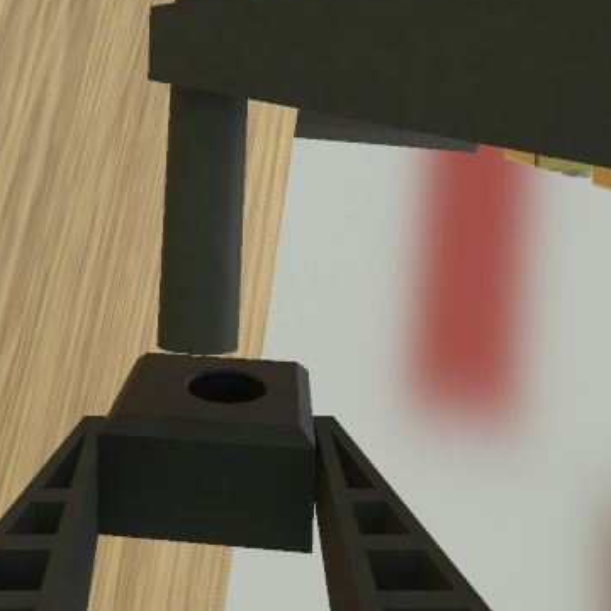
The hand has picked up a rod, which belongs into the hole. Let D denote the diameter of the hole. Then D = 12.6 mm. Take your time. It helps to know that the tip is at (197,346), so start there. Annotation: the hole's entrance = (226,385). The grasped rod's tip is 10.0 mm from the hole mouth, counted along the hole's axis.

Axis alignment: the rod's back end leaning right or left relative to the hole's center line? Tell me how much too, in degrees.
right, 1 degree
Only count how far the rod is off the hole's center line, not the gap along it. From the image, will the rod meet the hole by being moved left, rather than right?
No
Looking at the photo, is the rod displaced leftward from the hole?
Yes
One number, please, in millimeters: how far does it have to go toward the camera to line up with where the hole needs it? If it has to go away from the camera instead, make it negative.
-10.3 mm
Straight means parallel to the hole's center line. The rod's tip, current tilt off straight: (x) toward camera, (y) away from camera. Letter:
x
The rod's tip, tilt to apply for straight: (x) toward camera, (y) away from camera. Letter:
y
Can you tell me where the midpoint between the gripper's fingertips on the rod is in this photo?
(160,47)
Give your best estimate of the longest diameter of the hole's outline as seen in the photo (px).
78 px
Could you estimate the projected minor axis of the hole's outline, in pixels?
32 px
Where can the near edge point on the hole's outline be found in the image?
(227,402)
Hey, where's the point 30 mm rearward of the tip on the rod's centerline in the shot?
(206,142)
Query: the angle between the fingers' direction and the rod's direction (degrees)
90 degrees
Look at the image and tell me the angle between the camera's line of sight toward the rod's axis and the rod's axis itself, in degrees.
79 degrees
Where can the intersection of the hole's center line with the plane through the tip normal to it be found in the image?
(228,324)
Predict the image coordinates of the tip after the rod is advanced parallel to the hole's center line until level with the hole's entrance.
(195,413)
